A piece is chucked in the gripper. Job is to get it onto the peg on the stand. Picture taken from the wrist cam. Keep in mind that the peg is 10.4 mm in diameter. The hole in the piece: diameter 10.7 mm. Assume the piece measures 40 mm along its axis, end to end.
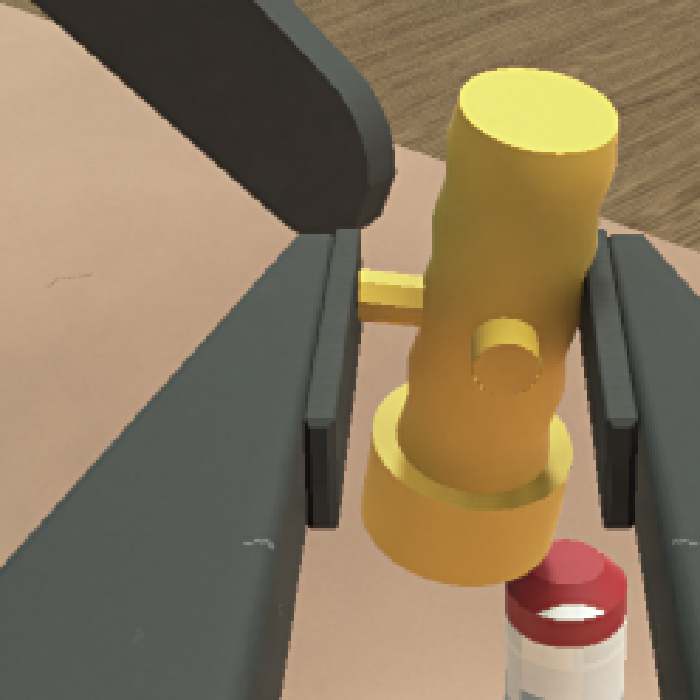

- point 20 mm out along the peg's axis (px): x=571, y=354
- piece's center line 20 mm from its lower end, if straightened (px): x=456, y=303
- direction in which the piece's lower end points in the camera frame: [-0.15, 0.85, 0.51]
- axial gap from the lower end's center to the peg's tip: 4.6 mm

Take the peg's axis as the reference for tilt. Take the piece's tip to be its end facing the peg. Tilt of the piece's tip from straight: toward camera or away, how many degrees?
Away, 9°

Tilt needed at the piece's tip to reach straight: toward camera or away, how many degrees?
Toward, 9°
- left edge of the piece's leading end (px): x=360, y=502
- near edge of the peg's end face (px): x=567, y=584
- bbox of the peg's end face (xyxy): [529, 539, 604, 584]

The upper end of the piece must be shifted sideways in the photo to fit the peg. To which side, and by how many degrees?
Left, 9°
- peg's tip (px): x=566, y=561
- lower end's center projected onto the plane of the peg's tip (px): x=457, y=562
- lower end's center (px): x=457, y=515
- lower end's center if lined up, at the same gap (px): x=567, y=515
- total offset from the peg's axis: 9.3 mm
